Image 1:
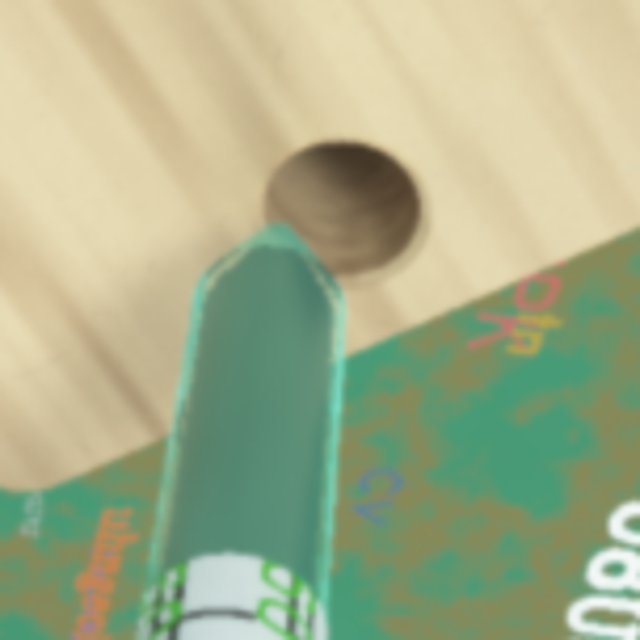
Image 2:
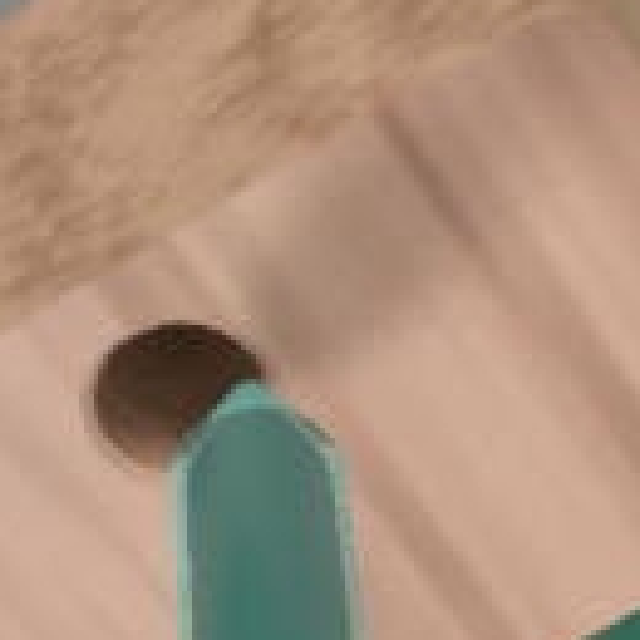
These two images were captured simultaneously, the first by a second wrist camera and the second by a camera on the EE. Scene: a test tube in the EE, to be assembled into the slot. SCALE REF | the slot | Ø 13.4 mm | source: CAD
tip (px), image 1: (277, 237)
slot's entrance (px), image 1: (341, 215)
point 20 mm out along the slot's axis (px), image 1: (331, 348)
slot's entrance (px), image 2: (181, 405)
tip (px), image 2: (251, 399)
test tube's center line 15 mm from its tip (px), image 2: (260, 509)
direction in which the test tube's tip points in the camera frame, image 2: [-0.09, -0.58, 0.81]
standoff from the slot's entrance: 2 mm
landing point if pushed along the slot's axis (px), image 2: (250, 386)
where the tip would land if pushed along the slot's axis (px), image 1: (278, 226)

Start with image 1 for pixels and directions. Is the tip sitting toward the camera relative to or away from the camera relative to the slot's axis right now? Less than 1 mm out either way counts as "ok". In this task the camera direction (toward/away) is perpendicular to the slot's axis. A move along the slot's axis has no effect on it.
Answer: away

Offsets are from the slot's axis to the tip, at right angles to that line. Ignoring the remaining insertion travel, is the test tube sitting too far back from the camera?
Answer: Yes.
